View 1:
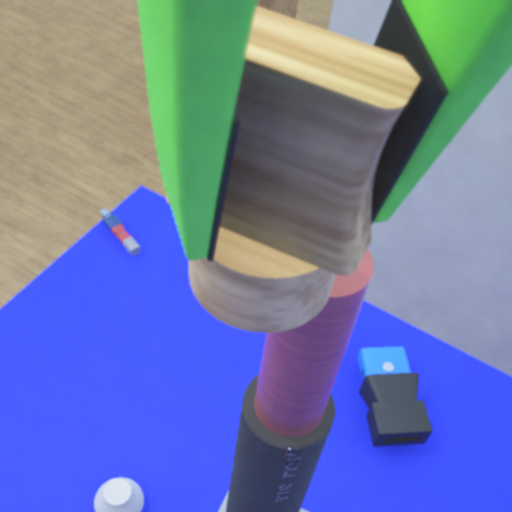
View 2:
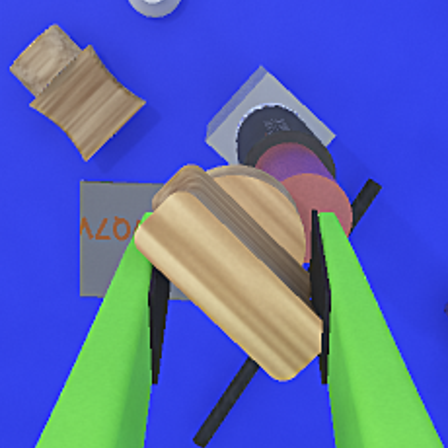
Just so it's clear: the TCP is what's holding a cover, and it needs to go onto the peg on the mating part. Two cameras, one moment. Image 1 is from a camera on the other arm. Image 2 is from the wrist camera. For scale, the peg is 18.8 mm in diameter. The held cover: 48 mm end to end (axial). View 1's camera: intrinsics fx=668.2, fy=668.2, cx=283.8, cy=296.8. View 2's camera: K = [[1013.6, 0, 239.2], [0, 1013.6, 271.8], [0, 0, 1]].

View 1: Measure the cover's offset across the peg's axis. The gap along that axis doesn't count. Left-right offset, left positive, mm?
12 mm

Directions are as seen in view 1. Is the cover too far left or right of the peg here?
left

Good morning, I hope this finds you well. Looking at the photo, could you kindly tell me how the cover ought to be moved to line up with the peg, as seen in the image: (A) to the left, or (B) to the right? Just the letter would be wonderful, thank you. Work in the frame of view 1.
B

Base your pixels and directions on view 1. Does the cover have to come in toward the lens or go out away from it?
out
